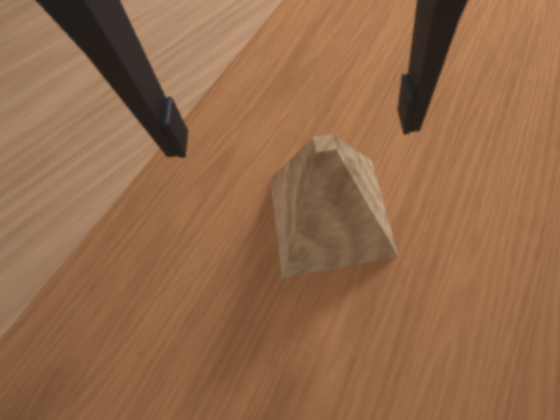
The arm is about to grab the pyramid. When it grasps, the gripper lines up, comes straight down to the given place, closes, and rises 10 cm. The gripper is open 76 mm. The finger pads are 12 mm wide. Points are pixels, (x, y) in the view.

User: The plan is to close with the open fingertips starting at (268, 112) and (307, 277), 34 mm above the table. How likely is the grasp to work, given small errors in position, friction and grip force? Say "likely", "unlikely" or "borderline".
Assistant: borderline
